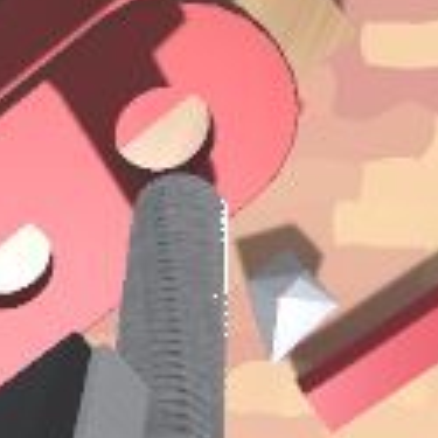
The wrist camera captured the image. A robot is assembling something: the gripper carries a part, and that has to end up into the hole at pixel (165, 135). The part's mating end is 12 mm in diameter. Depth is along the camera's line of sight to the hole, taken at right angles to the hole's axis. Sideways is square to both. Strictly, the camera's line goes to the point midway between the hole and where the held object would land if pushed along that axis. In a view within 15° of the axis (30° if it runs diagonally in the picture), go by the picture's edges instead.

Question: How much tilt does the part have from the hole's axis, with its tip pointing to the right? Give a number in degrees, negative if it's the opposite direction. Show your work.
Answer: Tip at (179, 213)
30 mm back along its center line: (171, 340)
If it were straight, that would be at (226, 319)
The difference has a component of 59.1 px to the left
At about 9.33 px/mm, that's 59.1 / 9.33 = 6.3 mm
Its rear end leans asin(6.3 / 30) = 12° that way, so its tip points to the right
Final answer: 12
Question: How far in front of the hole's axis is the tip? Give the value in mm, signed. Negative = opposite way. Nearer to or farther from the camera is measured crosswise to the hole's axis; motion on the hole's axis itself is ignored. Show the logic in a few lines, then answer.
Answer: Tip at (179, 213), hole at (165, 135)
Gap along the axis ≈ 3.6 mm
Pushed straight in, it lands at (175, 202)
Its miss has a component of 64.7 px away from the viewer
Scale that way ≈ 7.33 px/mm
Offset = 64.7 / 7.33 = 8.8 mm
Final answer: -8.8
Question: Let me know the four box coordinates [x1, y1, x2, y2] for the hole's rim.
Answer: [115, 87, 215, 183]
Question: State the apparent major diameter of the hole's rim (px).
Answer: 102
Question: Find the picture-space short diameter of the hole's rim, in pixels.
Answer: 94
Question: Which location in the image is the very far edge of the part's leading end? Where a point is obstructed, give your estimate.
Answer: (197, 251)
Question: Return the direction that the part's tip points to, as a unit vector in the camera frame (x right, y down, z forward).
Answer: [-0.02, -0.44, 0.90]
